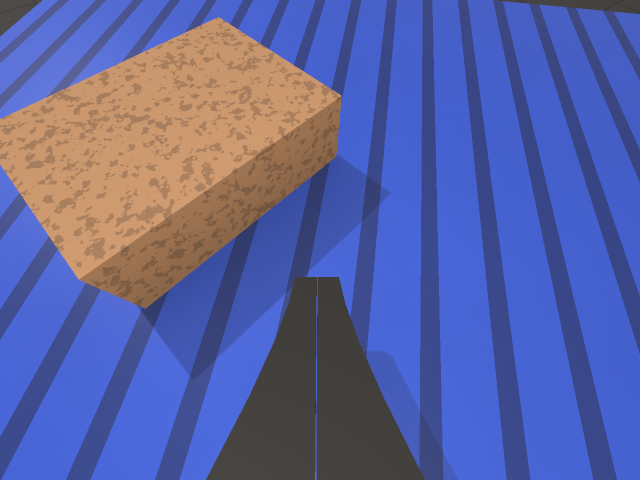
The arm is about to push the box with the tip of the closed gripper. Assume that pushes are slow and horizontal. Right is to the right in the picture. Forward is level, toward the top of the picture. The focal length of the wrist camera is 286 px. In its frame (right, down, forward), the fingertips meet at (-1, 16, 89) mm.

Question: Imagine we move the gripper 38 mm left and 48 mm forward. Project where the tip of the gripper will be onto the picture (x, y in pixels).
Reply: (219, 170)

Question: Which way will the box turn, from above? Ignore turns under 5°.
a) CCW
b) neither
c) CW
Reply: b

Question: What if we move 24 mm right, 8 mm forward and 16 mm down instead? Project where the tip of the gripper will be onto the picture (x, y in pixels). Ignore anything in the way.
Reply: (380, 284)

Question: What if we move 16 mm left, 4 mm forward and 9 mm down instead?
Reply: (271, 289)

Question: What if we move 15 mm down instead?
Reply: (317, 303)
